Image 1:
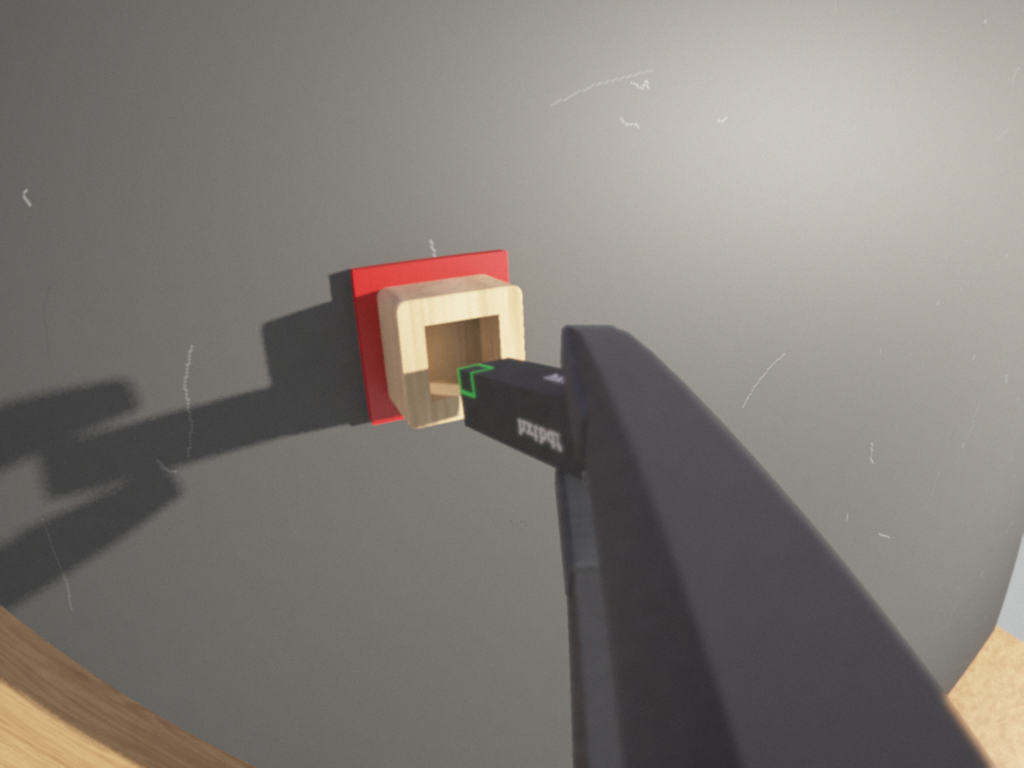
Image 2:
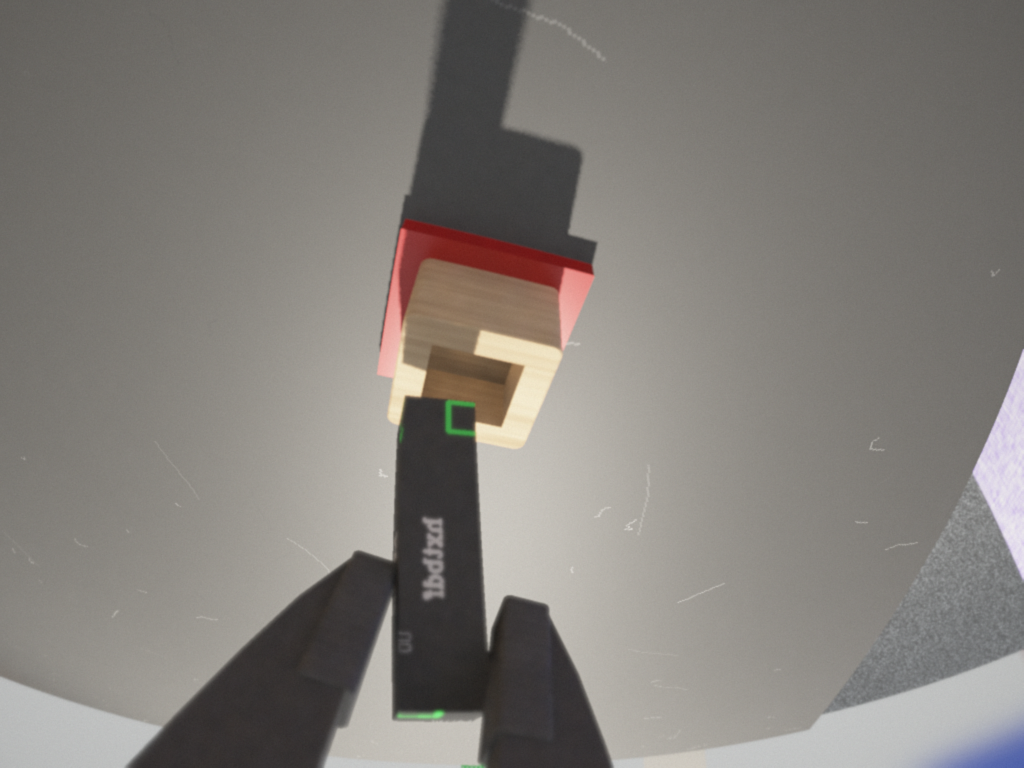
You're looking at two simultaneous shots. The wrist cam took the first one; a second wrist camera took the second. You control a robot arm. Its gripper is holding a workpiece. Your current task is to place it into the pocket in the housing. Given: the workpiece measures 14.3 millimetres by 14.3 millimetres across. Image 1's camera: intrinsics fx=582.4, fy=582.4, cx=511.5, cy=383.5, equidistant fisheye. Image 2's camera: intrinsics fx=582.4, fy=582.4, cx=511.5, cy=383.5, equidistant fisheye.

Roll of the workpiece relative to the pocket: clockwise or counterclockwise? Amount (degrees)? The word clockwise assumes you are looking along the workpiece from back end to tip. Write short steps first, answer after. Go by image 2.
Across its tip, its midline runs from (400, 414) to (467, 421)
Matched to the pocket, that would run from (400, 414) to (467, 421)
So it's rolled about 0°
=> 0°

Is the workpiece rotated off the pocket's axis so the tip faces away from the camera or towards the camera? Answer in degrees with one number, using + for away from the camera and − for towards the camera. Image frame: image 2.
-7

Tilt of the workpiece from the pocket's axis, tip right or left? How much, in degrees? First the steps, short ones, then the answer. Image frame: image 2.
Tip at (434, 418)
50 mm back along its center line: (437, 658)
If it were straight, that would be at (398, 644)
The difference has a component of 40.4 px right
At about 6.15 px/mm, that's 40.4 / 6.15 = 6.6 mm
Its back end leans asin(6.6 / 50) = 8° that way, so its tip points left
=> Left, 8°
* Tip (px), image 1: (486, 390)
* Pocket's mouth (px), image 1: (465, 357)
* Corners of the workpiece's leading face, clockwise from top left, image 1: (456, 368), (508, 357), (514, 411), (464, 425)
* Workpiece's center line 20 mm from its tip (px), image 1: (529, 405)
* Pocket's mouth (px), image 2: (468, 388)
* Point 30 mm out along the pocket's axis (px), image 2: (455, 499)
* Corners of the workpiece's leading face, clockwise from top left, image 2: (404, 393), (474, 401), (461, 439), (396, 433)
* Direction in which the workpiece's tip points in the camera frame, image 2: [-0.07, -0.78, 0.62]
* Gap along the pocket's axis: 9.3 mm
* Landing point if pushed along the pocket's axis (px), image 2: (439, 387)
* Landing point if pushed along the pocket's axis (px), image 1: (472, 379)
